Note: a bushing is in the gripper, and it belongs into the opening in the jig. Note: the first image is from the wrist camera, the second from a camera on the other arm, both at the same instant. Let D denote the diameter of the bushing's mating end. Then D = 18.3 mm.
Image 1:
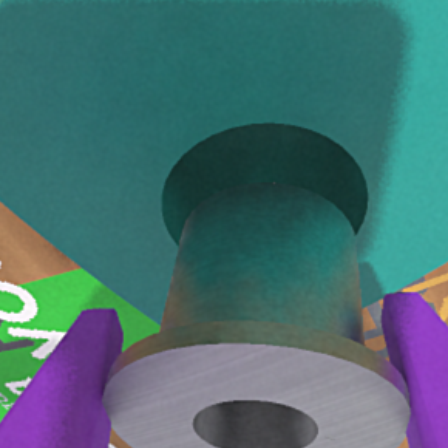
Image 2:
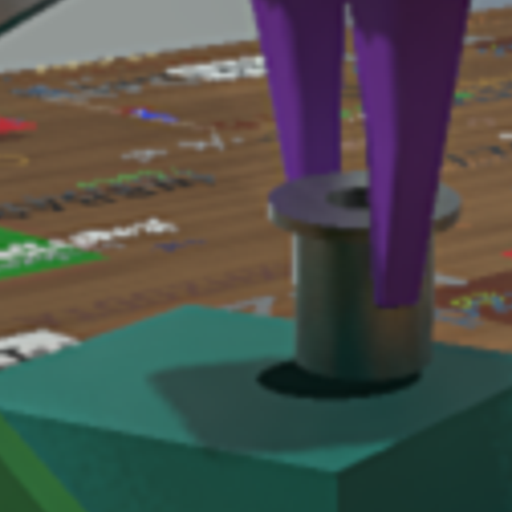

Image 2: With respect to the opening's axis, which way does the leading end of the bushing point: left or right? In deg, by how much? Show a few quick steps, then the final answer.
Leading end at (363, 354)
20 mm back along its center line: (364, 208)
If it were straight, that would be at (359, 205)
The difference has a component of 4.5 px right
At about 7.78 px/mm, that's 4.5 / 7.78 = 0.6 mm
Its back end leans asin(0.6 / 20) = 2° that way, so its leading end points left
Answer: Left, 2 degrees
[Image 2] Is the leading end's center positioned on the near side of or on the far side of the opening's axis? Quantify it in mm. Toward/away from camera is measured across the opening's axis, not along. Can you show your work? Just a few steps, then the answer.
Image 2: leading end at (363, 354), opening at (339, 376)
Image 1: leading end at (268, 250), opening at (265, 210)
Let g be the gap along the axis, d the offset away from image 2's camera, and s the offset to the right in image 2
s ≈ 3.3 mm
In image 2 it looks 2.7 mm out along the axis: 0.96 g + 0.28 d = 2.7
In image 1 it looks 0.0 mm across the axis (right is positive): 0.94 d - 0.35 s = 0.0
Solving: g = 2.5 mm, d = 1.2 mm
Answer: Far side, 1.2 mm
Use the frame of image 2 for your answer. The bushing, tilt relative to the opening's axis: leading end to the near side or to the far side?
Far side
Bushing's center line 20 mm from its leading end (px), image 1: (256, 416)
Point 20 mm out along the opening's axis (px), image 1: (276, 370)
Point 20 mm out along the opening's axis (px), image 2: (334, 226)
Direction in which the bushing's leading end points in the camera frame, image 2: [-0.02, 0.91, 0.41]
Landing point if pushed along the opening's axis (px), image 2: (364, 372)
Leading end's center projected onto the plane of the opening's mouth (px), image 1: (267, 234)
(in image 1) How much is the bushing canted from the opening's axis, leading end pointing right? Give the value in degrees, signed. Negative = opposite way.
6
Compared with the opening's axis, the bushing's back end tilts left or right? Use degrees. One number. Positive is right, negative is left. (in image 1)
-6
